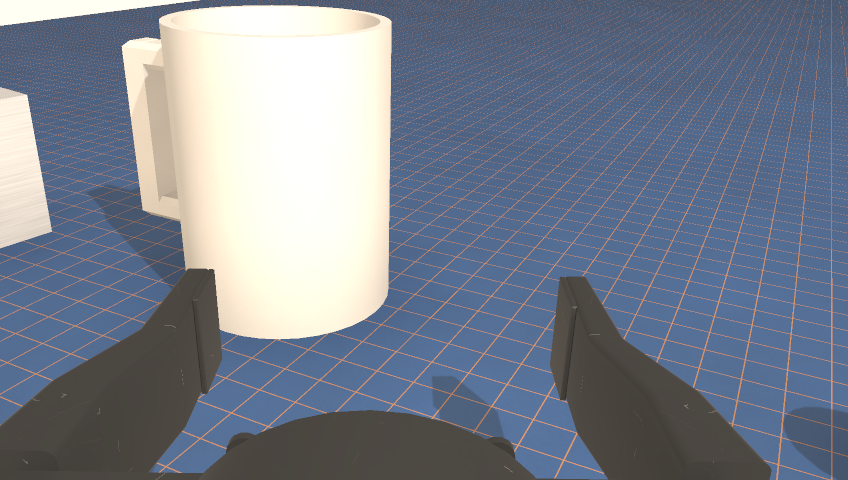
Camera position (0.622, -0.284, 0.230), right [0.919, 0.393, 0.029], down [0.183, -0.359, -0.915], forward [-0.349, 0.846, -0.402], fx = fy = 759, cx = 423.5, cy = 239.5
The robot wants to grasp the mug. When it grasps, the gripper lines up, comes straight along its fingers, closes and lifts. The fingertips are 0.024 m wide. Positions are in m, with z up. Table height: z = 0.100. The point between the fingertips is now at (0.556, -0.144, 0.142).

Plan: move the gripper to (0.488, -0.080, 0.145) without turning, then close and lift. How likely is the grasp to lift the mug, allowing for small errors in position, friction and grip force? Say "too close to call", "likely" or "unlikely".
likely

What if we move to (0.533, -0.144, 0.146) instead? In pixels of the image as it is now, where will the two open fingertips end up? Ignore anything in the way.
(137, 280) and (462, 287)

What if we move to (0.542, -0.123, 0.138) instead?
(227, 280) and (521, 286)
